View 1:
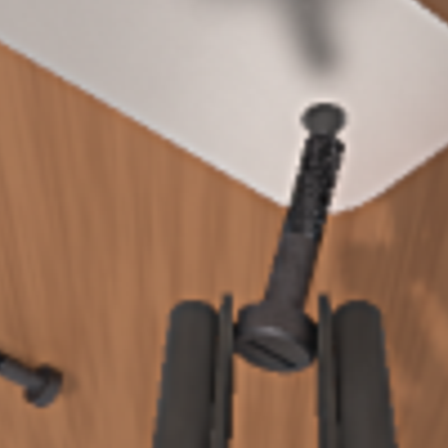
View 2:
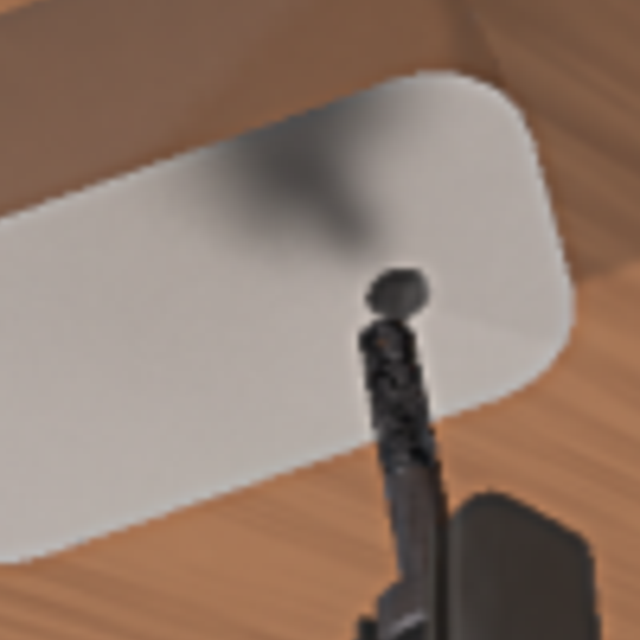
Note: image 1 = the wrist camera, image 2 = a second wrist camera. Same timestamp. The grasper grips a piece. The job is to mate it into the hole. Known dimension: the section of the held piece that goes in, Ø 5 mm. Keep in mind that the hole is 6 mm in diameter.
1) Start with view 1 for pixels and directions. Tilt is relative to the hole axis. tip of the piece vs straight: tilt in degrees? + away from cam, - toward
-5°

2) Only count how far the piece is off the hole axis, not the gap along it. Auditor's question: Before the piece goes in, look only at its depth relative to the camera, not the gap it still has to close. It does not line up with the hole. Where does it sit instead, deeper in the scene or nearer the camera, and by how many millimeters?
Nearer the camera, 2.9 mm

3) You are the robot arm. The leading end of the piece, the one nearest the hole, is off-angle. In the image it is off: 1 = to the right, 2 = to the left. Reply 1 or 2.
1
